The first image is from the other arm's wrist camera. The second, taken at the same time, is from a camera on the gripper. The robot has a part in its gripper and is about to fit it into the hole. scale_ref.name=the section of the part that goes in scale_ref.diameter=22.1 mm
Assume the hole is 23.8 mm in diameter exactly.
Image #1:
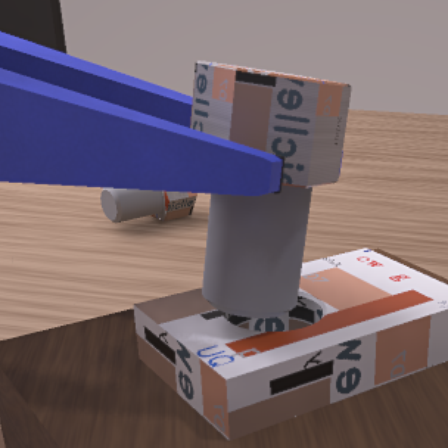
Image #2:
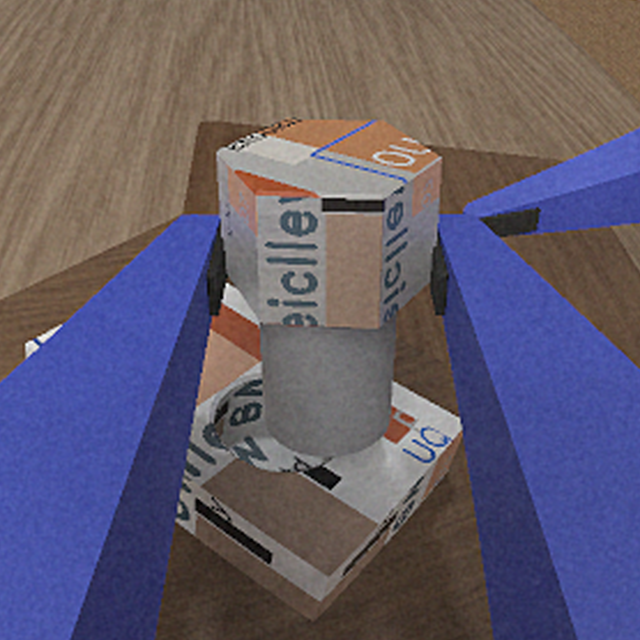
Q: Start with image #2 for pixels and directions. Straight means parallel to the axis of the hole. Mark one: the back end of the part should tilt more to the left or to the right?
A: right

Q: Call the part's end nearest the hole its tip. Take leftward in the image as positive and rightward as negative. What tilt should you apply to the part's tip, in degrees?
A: 10°

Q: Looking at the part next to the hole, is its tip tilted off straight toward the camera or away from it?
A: Its tip is tilted off toward the camera.

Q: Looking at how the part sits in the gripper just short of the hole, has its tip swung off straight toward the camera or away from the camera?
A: Its tip has swung 4° toward the camera.

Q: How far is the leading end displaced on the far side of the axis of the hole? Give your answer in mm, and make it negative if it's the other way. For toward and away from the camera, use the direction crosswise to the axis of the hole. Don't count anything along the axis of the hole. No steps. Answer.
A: -2.0

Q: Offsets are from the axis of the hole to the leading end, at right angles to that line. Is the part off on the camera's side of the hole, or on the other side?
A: the camera's side

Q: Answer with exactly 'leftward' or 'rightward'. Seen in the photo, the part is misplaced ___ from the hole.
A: rightward

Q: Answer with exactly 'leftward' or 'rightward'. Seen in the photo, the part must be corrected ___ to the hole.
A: leftward
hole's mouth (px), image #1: (274, 309)
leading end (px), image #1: (248, 305)
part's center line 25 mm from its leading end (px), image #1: (261, 198)
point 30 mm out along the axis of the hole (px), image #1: (271, 187)
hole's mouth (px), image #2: (279, 419)
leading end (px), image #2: (327, 422)
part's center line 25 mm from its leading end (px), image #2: (327, 306)
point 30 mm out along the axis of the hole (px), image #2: (304, 292)
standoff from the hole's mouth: 3.8 mm
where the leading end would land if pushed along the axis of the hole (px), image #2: (323, 436)
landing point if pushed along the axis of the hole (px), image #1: (249, 320)
